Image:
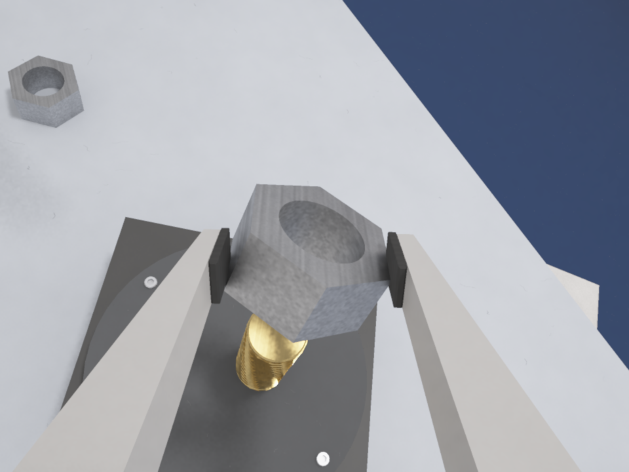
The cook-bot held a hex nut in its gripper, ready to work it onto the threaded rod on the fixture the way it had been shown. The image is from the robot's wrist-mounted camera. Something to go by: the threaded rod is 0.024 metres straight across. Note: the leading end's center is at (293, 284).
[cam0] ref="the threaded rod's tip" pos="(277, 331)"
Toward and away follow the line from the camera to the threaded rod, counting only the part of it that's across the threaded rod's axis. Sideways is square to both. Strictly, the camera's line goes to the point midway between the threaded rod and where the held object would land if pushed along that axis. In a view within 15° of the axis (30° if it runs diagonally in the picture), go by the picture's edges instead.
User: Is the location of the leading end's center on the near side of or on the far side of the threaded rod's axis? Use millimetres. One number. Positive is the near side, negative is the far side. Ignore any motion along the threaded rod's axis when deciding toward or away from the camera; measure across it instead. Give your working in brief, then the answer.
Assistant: Leading end at (293, 284), threaded rod at (277, 331)
Gap along the axis ≈ 53.2 mm
Pushed straight on, it lands at (268, 335)
Its miss has a component of 8.1 px to the near side
Scale that way ≈ 2.59 px/mm
Offset = 8.1 / 2.59 = 3.1 mm
Answer: +3.1
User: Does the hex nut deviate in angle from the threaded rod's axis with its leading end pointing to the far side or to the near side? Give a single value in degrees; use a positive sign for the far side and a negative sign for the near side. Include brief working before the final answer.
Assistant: Leading end at (293, 284)
20 mm back along its center line: (322, 231)
If it were straight, that would be at (306, 254)
The difference has a component of 32.2 px to the far side
At about 3.42 px/mm, that's 32.2 / 3.42 = 9.4 mm
Its rear end leans asin(9.4 / 20) = 28° that way, so its leading end points to the near side
Answer: -28
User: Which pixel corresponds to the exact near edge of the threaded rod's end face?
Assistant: (265, 357)
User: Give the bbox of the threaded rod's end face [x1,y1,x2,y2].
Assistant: [248, 304, 306, 360]
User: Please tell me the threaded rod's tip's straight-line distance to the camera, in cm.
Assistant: 19.8 cm
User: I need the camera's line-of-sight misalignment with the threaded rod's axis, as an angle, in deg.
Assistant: 18
